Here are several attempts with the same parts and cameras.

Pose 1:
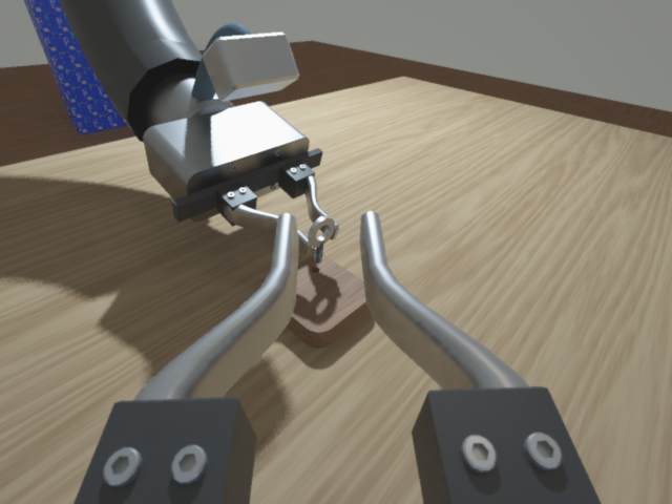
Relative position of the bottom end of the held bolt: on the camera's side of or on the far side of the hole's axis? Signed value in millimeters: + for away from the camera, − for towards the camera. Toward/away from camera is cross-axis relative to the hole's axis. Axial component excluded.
-1
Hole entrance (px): (315, 269)

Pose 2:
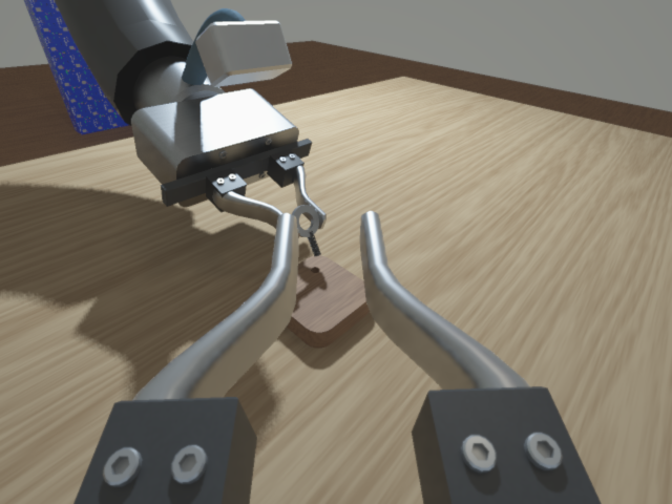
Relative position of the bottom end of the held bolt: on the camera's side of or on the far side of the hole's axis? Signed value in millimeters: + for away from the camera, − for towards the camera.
+1
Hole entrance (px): (315, 269)

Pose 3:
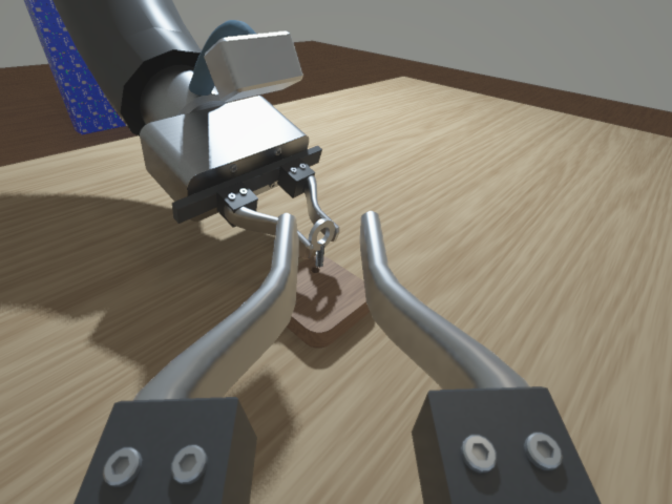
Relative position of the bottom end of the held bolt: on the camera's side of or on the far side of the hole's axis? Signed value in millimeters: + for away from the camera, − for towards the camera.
-3
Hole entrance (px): (315, 269)

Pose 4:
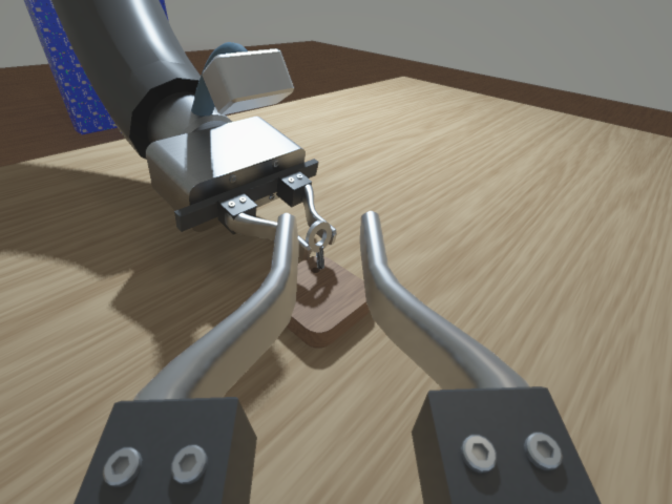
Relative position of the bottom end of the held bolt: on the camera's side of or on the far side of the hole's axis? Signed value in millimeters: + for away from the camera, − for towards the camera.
+1
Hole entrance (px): (315, 269)

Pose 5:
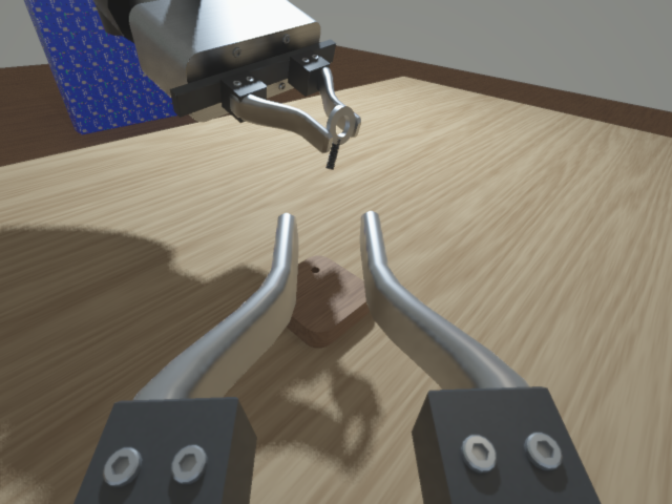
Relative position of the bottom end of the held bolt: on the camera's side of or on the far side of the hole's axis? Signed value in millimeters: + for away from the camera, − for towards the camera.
+7
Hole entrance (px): (315, 269)

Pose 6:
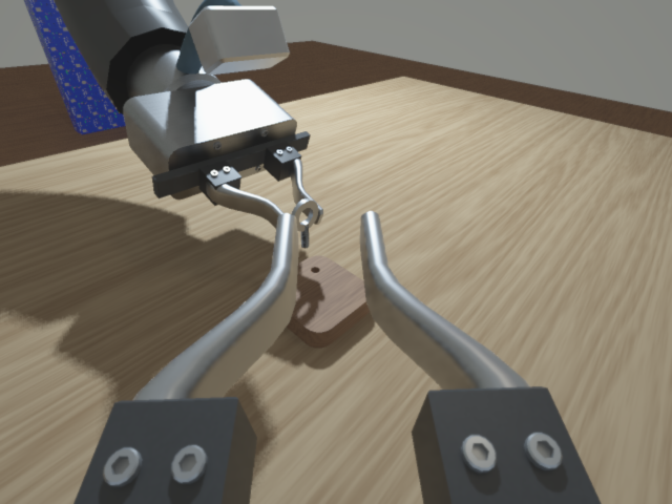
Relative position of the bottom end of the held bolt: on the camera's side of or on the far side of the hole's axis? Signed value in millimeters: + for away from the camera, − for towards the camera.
+4
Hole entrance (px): (315, 269)

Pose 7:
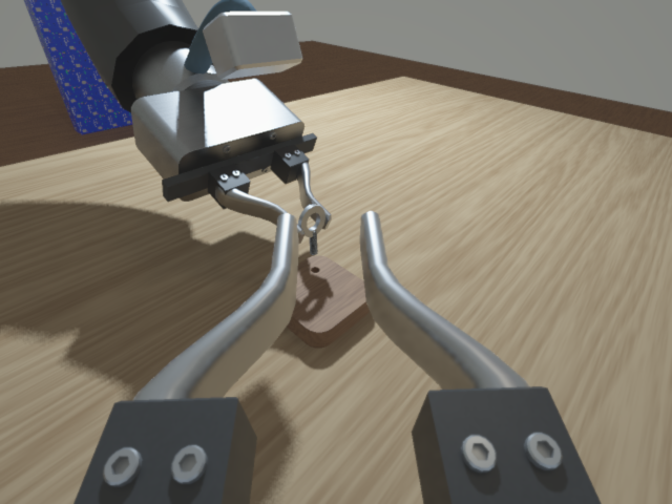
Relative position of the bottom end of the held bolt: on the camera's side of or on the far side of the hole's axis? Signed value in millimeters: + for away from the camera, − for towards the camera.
+1
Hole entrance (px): (315, 269)

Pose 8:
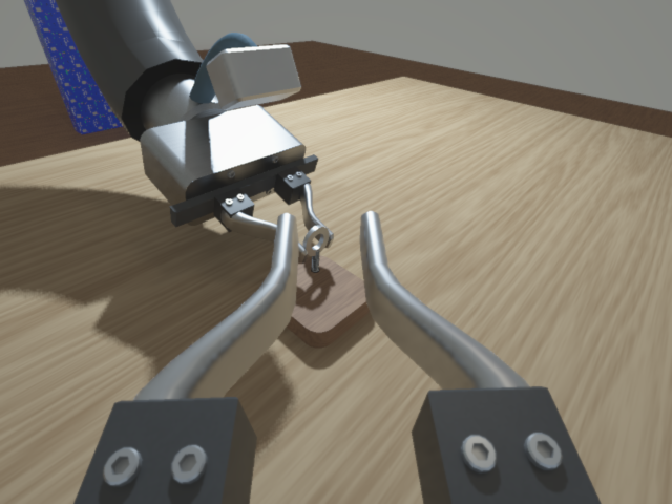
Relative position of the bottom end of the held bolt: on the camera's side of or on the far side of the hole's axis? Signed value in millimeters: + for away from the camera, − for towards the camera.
0
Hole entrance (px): (315, 269)
